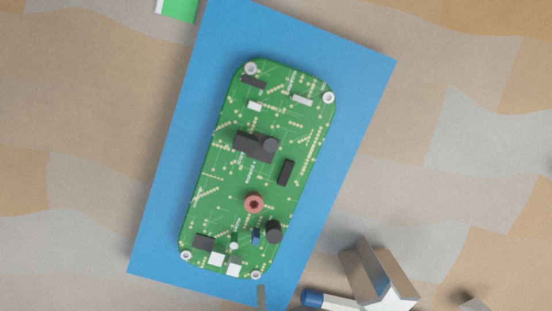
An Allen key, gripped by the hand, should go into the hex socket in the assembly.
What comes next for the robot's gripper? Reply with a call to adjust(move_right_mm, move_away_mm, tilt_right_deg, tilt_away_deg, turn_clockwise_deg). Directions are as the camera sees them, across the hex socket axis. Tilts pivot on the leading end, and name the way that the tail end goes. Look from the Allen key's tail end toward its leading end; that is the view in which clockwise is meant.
adjust(-1.4, -15.8, 0, 0, 21)
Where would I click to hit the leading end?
[260, 287]
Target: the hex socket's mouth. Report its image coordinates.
[253, 204]
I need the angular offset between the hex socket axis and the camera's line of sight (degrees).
24.7 degrees
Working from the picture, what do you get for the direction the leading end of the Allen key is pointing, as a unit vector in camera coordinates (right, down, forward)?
[-0.06, -0.29, 0.95]
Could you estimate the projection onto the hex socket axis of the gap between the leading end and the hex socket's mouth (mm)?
31 mm
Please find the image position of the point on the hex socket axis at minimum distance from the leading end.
[254, 245]
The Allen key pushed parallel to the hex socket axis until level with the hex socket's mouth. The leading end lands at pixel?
[258, 239]
